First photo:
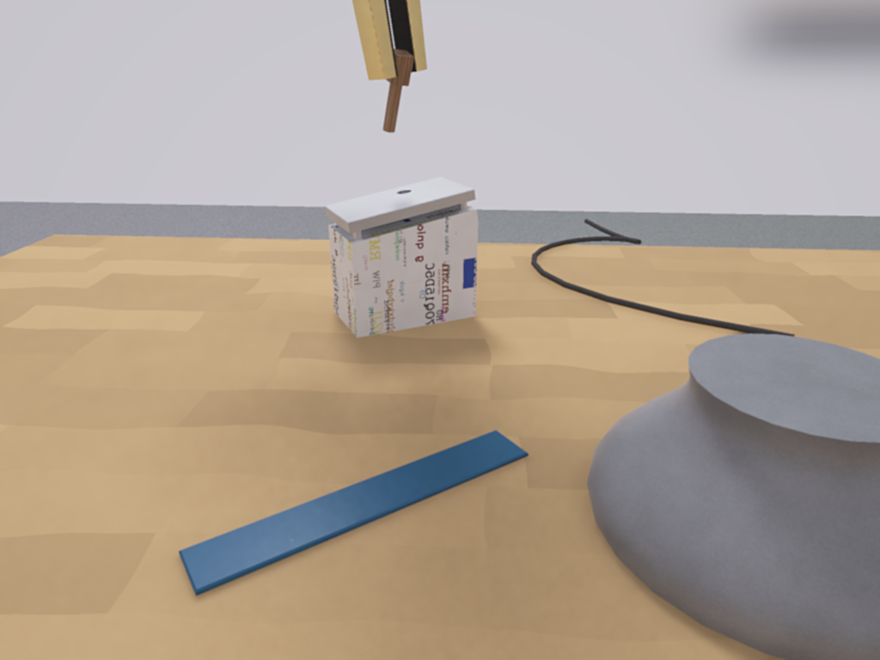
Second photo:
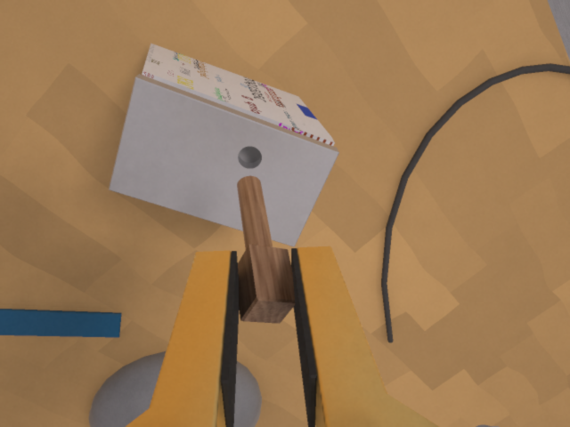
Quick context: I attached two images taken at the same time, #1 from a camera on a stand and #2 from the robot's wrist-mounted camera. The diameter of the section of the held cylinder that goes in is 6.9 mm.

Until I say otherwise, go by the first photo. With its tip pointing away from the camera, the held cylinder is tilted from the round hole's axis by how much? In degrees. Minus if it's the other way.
11

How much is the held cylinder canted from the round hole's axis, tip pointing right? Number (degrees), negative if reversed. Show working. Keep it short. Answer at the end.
Tip at (388, 130)
30 mm back along its center line: (397, 74)
If it were straight, that would be at (379, 72)
The difference has a component of 18.0 px right
At about 1.9 px/mm, that's 18.0 / 1.9 = 9.5 mm
Its tail end leans asin(9.5 / 30) = 18° that way, so its tip points left
Final answer: -18

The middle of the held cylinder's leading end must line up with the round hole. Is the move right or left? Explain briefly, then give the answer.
Tip at (388, 130), round hole at (404, 191)
Gap along the axis ≈ 34.0 mm
Pushed straight in, it lands at (398, 191)
Its miss has a component of 5.1 px left
Scale that way ≈ 1.75 px/mm
Offset = 5.1 / 1.75 = 2.9 mm
Final answer: Right

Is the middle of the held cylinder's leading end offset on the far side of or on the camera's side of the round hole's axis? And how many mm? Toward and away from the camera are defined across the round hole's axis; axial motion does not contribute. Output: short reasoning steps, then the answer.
The first photo: tip at (388, 130), round hole at (404, 191)
The second photo: tip at (248, 184), round hole at (249, 157)
Let g be the gap along the axis, d the offset away from the first photo's camera, and s the offset to the right in the first photo
s ≈ -2.9 mm
In the first photo it looks 33.8 mm out along the axis: 0.97 g + 0.25 d = 33.8
In the second photo it looks 7.7 mm out along the axis: 0.35 g - 0.73 d + 0.59 s = 7.7
Solving: g = 34.0 mm, d = 3.4 mm
Final answer: 3.4 mm to the far side

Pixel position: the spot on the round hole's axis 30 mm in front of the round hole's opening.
(395, 138)

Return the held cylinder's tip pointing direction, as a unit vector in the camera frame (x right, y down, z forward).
[-0.21, 0.78, 0.59]

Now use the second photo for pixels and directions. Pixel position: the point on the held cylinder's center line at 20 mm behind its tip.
(257, 239)

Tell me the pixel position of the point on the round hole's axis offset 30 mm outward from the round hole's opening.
(249, 193)

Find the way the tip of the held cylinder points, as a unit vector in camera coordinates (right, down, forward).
[-0.17, -0.74, 0.65]

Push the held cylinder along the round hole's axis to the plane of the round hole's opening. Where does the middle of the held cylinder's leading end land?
(249, 145)
